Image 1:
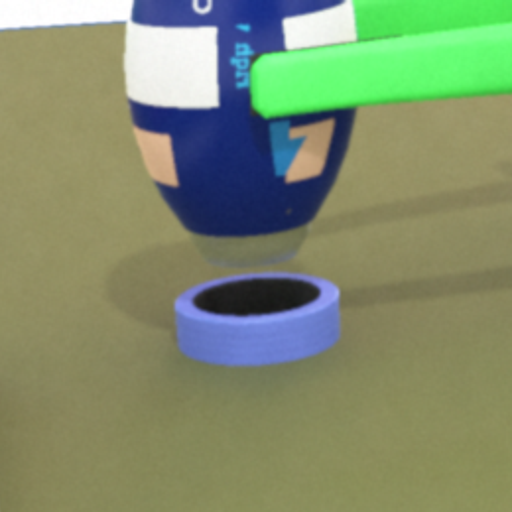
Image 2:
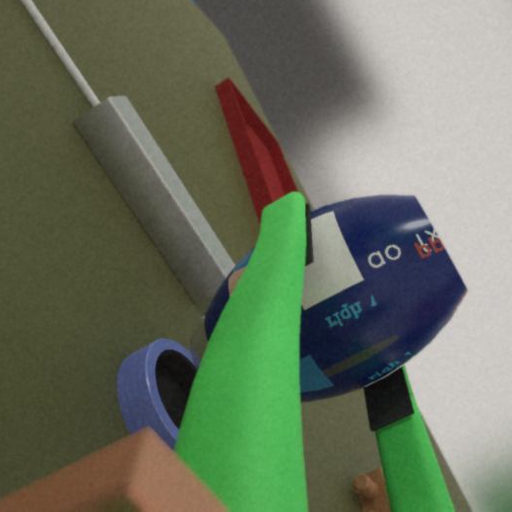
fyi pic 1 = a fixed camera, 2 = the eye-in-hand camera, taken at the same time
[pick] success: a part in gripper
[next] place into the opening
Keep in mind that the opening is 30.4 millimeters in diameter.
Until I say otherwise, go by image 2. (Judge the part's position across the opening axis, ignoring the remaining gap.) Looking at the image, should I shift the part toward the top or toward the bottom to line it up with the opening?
Shift it toward the bottom of the image.
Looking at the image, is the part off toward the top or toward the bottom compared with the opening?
It's off toward the top of the image.
